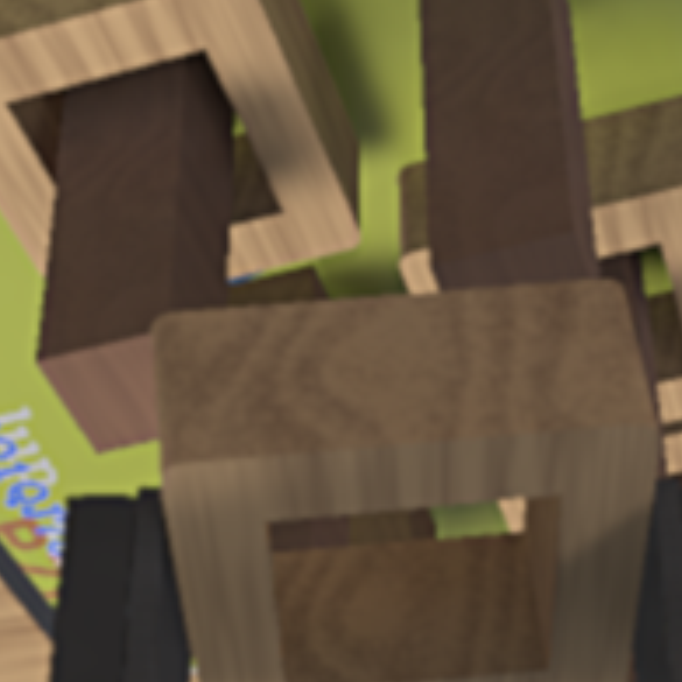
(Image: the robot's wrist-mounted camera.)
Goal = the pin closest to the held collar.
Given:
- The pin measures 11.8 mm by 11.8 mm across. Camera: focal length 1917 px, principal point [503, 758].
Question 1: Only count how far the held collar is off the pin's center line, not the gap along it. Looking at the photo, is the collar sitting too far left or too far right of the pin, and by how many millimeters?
Too far left, 10 mm
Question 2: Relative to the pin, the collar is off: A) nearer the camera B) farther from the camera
A
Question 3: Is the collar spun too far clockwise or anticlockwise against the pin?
clockwise
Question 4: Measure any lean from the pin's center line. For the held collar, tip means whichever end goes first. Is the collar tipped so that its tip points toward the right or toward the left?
Its tip points toward the left.
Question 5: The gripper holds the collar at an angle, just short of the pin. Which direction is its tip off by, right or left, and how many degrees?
Left, 5 degrees
